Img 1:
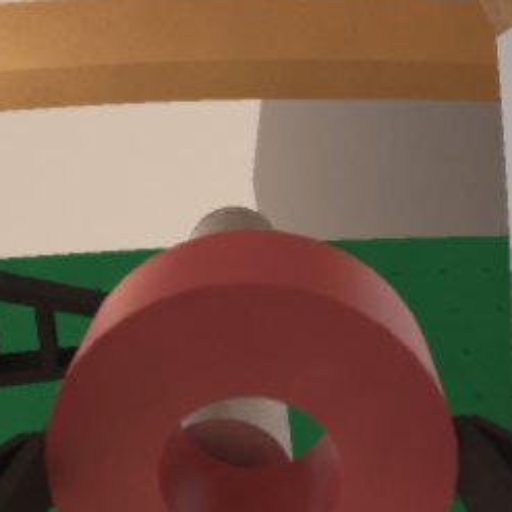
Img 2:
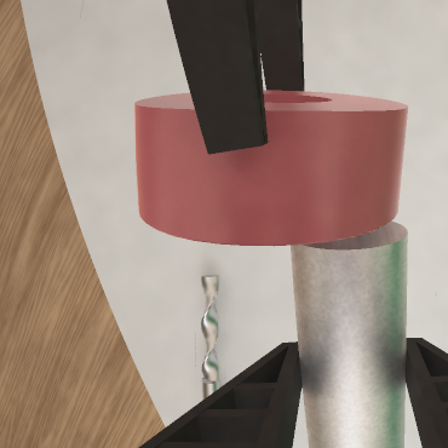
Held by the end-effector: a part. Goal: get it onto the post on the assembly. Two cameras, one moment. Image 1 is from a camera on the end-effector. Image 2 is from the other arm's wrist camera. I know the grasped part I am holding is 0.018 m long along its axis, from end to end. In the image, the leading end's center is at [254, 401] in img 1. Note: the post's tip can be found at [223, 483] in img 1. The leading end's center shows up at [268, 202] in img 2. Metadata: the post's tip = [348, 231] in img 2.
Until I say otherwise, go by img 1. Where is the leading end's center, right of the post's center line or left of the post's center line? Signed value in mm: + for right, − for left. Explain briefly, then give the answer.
Leading end at [254, 401], post at [223, 483]
Gap along the axis ≈ 4.3 mm
Pushed straight on, it lands at [254, 387]
Its miss has a component of 30.1 px right
Scale that way ≈ 7.69 px/mm
Offset = 30.1 / 7.69 = 3.9 mm
Answer: 3.9
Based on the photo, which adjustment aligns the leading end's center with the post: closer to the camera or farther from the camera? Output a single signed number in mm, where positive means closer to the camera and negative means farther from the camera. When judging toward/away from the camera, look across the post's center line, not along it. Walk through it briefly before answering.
Img 1: leading end at [254, 401], post at [223, 483]
Img 2: leading end at [268, 202], post at [348, 231]
Let g be the gap along the axis, d the offset away from img 1's camera, and s the offset to the right in img 1
s ≈ 3.9 mm
In img 1 it looks -10.2 mm out along the axis: 0.48 g + 0.88 d - 0.03 s = -10.2
In img 2 it looks 5.5 mm out along the axis: 0.96 g - 0.02 d + 0.27 s = 5.5
Solving: g = 4.3 mm, d = -13.8 mm
Answer: -13.8
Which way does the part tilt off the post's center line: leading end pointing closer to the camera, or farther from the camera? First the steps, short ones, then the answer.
If it were straight, the part would be seen about 23° from end-on
It's seen about 28° from end-on
Its tail end leans 28 - 23 = 5° farther from the camera, so its leading end points closer to the camera
Answer: closer
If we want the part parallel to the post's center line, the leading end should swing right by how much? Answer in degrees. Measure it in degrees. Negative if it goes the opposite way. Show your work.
Leading end at [254, 401]
10 mm back along its center line: [252, 442]
If it were straight, that would be at [255, 436]
The difference has a component of 3.3 px left
At about 8.89 px/mm, that's 3.3 / 8.89 = 0.4 mm
Its tail end leans asin(0.4 / 10) = 2° that way, so its leading end points right
Answer: -2
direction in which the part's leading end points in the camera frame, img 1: [-0.03, -0.44, 0.90]
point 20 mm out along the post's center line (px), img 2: [346, 107]
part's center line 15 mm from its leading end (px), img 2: [271, 113]
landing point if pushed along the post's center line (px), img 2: [270, 226]
